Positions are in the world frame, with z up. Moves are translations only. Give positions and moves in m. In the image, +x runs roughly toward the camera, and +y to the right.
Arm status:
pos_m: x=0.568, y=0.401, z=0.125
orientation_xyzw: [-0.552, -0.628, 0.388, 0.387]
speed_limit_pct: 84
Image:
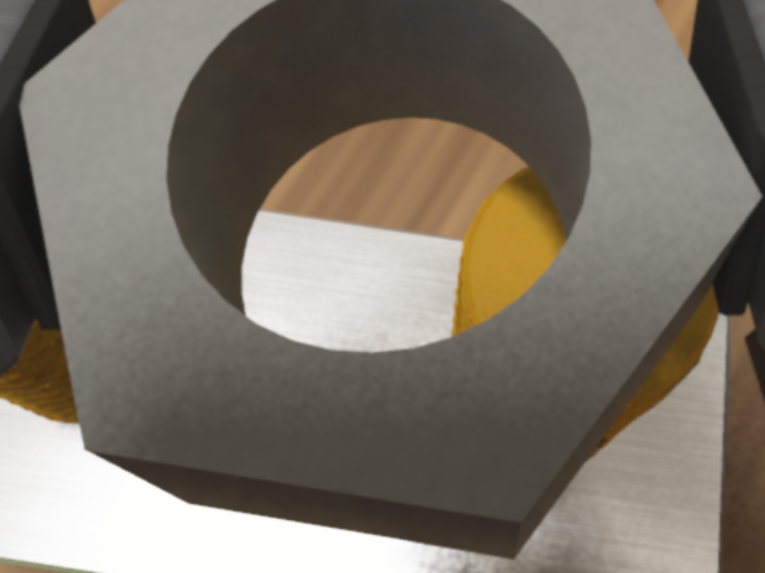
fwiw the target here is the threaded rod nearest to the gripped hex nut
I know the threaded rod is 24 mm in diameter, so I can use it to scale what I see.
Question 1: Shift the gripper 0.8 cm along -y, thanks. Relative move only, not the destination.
x=0.000, y=-0.008, z=0.000

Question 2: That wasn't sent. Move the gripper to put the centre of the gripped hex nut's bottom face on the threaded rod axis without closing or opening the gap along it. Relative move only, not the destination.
x=-0.004, y=0.016, z=0.000
